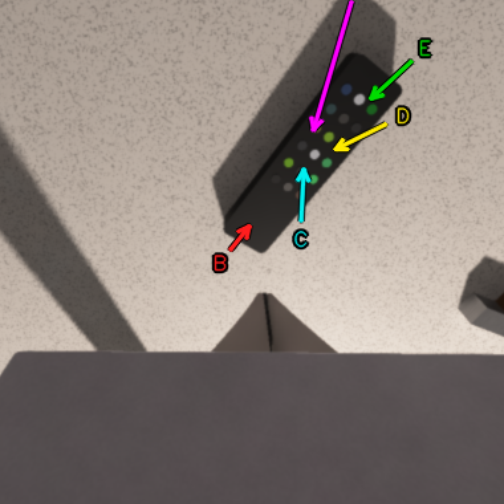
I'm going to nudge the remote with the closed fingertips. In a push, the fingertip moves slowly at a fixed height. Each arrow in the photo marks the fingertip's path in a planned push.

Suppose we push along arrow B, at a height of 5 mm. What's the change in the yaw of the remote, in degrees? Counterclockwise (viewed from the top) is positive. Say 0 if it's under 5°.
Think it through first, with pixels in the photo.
The push goes from [230, 249] to [249, 226].
In the photo, it goes mostly up.
The center of mass is at [302, 163].
The push's line passes through the center of mass.
Pushing up, through the center of mass, slides it with almost no turn.
Answer: 0
